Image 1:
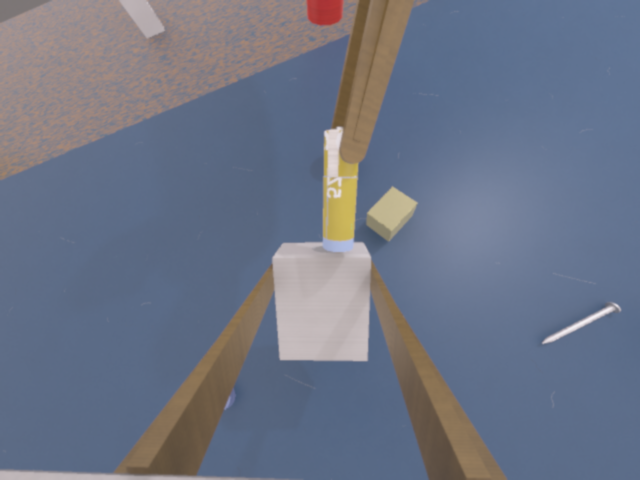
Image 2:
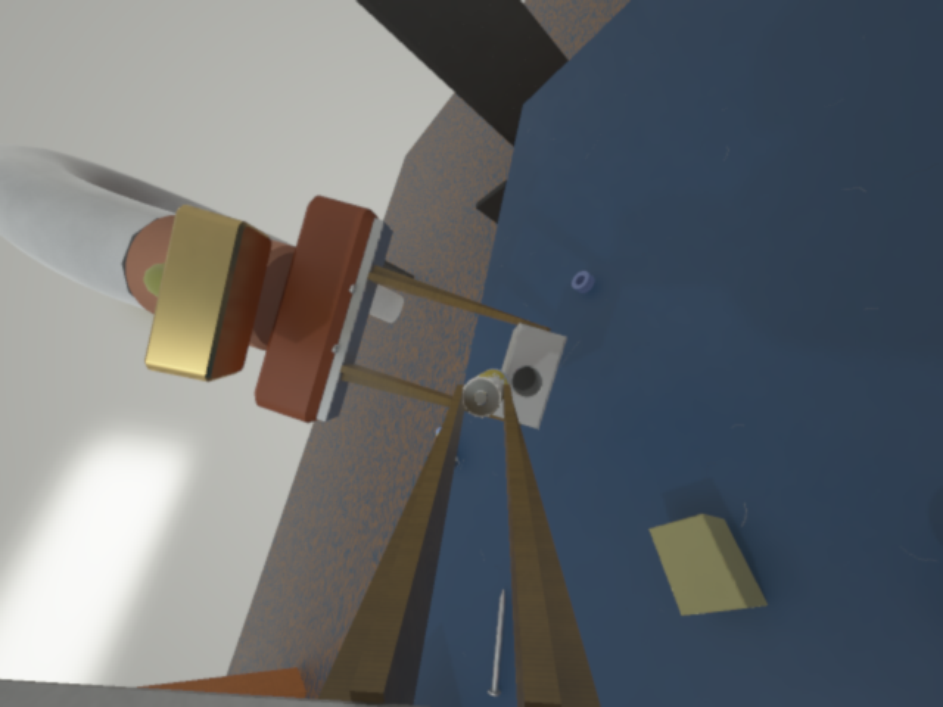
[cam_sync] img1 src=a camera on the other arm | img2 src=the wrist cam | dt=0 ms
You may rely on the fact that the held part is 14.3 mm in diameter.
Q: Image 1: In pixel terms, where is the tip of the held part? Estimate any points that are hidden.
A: (337, 247)
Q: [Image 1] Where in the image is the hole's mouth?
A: (327, 248)
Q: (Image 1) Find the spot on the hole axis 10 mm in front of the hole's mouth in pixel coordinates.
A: (327, 230)
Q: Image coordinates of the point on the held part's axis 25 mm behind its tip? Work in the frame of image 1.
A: (339, 193)
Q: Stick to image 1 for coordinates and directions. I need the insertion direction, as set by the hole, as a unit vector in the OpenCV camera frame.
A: [0.02, 0.97, 0.25]
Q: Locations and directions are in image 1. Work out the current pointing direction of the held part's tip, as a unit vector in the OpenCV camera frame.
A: [-0.01, 0.94, 0.33]
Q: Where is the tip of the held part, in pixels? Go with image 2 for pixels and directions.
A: (494, 383)
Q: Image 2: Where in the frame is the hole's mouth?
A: (527, 381)
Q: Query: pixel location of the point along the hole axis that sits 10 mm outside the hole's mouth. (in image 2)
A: (529, 383)
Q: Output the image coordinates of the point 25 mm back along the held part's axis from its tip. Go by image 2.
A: (488, 389)
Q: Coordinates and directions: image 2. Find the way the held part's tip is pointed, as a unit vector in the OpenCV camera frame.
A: [0.16, -0.02, 0.99]
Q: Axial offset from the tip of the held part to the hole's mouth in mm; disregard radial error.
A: 5.1 mm
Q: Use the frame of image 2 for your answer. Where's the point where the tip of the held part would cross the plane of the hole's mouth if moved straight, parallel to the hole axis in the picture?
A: (494, 382)
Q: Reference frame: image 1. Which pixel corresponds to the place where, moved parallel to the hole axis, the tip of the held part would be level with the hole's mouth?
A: (337, 257)
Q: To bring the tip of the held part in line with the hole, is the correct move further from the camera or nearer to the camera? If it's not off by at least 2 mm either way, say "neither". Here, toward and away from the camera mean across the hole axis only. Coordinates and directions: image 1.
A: further
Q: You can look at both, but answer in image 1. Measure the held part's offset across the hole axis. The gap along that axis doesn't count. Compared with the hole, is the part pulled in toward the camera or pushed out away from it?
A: Pulled in
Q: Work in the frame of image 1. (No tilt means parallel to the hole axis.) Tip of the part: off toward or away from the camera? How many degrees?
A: Away, 5°
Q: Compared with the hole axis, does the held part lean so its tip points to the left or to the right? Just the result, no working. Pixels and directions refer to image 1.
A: left
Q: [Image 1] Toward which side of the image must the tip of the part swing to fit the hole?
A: Right
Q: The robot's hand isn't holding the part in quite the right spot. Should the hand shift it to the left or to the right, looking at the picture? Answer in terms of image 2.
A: It should shift it to the right.
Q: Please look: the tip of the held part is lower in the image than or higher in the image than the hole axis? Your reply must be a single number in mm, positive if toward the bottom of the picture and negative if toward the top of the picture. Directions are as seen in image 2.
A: 0.2
